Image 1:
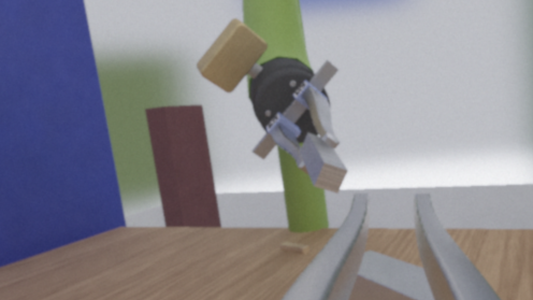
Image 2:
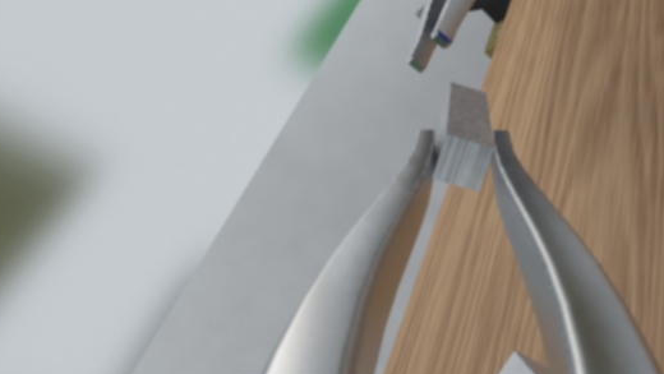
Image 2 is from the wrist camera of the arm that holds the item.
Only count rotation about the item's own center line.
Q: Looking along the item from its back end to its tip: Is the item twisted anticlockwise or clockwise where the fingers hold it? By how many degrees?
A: clockwise, 17°

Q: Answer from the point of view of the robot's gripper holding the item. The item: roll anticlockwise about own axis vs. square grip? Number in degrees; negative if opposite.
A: -17

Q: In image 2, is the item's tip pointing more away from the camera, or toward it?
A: away

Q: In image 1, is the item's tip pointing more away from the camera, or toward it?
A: toward
